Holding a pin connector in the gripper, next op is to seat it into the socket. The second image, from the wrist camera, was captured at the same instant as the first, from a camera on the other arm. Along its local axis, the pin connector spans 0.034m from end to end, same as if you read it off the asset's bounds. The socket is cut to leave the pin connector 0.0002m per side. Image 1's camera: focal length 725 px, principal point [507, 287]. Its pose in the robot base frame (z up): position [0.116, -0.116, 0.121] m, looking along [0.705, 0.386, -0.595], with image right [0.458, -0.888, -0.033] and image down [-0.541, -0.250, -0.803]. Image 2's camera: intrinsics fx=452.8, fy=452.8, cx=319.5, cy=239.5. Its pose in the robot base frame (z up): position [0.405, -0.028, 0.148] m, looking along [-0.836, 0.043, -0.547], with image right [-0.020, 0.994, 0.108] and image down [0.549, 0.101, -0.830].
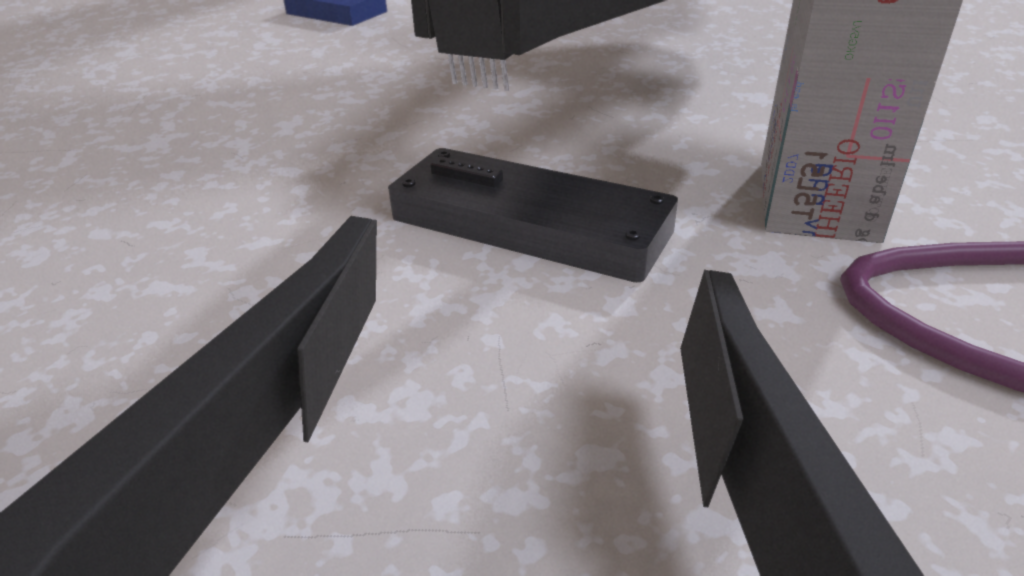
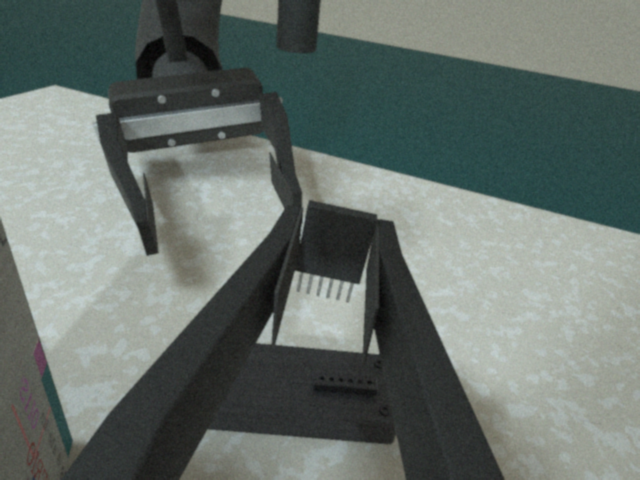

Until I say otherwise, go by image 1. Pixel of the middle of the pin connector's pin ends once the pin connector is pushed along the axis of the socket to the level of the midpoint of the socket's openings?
[486, 186]
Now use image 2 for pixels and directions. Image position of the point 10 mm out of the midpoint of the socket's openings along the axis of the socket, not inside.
[349, 361]
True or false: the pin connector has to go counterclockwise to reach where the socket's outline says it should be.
True.
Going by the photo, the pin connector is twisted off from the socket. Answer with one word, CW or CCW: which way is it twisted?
CW
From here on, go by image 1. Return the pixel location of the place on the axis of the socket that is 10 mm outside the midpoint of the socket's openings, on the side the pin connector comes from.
[463, 136]
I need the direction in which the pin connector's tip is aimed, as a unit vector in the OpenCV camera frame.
[0.12, 0.79, 0.60]
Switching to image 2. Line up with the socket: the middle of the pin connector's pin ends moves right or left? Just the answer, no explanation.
right
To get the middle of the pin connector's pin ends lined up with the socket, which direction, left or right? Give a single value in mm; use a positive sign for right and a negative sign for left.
13.4
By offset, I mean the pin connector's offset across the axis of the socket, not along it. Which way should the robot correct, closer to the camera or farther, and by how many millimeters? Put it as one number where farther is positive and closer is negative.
-7.4 mm
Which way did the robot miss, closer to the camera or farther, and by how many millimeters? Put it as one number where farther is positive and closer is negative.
+7.4 mm
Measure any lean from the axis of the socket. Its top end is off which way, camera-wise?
Away from the camera.
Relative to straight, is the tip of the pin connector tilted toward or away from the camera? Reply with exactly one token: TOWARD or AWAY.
TOWARD
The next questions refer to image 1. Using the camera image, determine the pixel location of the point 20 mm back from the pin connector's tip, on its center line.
[469, 13]
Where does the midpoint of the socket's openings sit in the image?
[466, 166]
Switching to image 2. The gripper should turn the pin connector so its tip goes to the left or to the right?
So the tip goes to the right.
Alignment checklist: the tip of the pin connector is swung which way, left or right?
left
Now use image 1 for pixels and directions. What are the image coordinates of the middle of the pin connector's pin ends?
[480, 86]
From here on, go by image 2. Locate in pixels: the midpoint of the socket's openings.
[345, 379]
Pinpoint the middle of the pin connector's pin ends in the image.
[322, 296]
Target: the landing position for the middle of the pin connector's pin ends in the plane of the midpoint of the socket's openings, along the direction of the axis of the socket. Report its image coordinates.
[313, 358]
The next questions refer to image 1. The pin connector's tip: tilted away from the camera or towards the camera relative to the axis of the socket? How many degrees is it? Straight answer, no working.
away, 1°
